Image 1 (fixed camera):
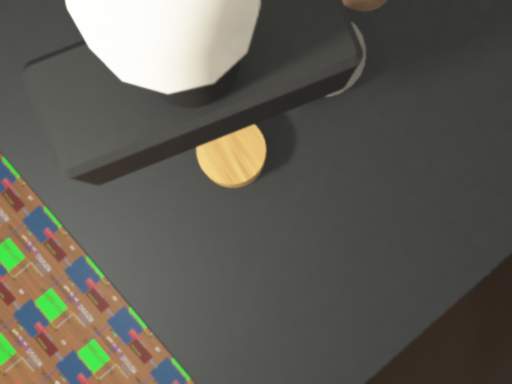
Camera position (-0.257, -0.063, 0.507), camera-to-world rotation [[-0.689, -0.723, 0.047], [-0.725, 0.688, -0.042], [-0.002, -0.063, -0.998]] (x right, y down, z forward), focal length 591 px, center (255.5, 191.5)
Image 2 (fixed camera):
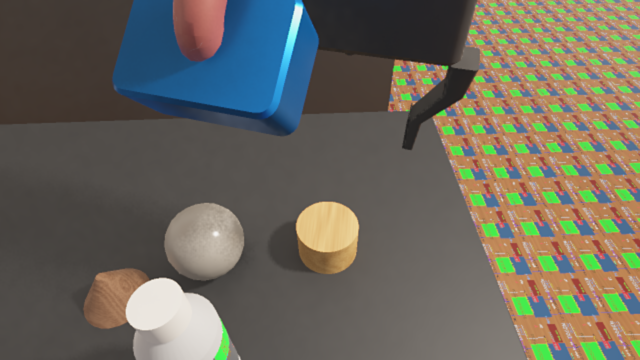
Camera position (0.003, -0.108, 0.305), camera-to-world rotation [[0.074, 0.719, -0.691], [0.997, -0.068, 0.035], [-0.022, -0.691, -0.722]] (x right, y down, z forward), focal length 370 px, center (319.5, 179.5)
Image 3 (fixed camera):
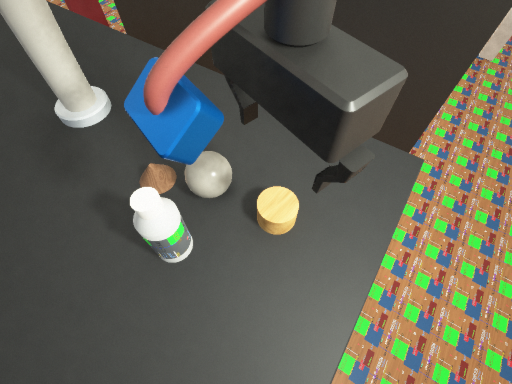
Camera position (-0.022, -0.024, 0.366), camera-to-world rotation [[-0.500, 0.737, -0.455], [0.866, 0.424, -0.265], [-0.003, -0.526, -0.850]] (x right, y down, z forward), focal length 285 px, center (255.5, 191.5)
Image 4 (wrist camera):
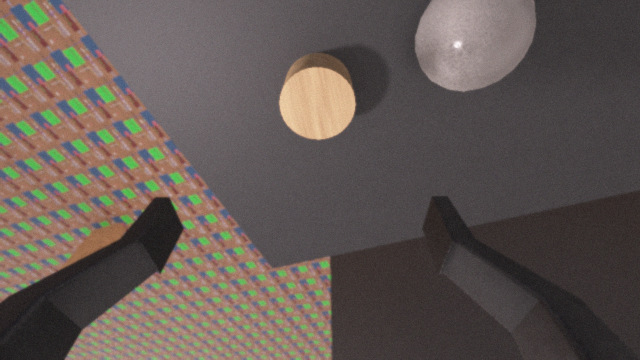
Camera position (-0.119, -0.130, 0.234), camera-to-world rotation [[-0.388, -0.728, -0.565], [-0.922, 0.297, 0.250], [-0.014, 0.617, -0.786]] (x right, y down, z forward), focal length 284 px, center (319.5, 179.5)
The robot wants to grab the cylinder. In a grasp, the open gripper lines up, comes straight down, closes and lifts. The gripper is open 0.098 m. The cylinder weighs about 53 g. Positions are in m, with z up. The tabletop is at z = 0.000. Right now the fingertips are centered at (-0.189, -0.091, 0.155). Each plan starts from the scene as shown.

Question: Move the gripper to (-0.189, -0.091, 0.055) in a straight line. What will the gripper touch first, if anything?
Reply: Nothing

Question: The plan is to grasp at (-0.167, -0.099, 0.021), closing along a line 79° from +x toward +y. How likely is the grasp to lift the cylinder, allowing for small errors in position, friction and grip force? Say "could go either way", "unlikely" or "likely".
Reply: unlikely

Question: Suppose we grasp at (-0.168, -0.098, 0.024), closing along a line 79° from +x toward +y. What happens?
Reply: It slips out as the fingers close.

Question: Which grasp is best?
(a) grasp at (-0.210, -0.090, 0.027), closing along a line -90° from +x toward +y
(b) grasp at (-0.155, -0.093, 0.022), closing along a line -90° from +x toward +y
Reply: (a)

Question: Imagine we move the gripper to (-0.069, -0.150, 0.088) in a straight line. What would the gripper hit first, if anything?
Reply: The bottle

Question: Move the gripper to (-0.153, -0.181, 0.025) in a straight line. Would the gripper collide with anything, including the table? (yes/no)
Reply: yes

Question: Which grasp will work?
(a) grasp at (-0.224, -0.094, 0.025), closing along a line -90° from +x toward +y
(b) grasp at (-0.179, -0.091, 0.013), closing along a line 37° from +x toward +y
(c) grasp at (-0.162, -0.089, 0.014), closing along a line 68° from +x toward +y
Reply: (b)

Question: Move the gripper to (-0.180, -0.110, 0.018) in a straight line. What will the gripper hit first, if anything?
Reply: The bottle

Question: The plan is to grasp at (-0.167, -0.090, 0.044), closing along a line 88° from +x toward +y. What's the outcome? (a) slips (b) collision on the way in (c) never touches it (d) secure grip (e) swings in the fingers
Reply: c
